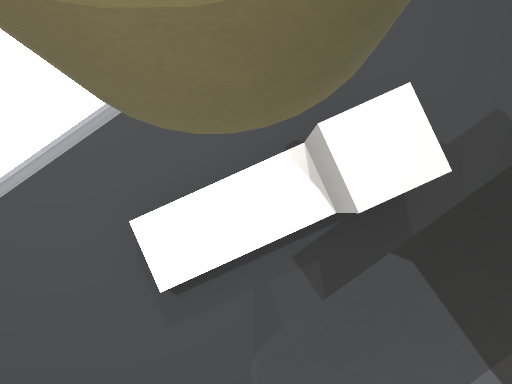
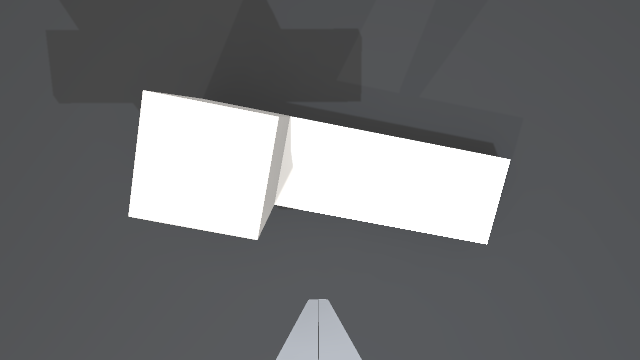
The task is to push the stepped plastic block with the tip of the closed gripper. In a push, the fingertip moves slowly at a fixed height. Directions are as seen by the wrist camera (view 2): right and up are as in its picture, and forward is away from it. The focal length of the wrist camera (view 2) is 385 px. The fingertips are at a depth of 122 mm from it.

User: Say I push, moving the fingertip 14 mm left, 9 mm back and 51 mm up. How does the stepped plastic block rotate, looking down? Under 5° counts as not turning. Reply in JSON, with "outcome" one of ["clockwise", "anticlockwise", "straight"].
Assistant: {"outcome": "straight"}
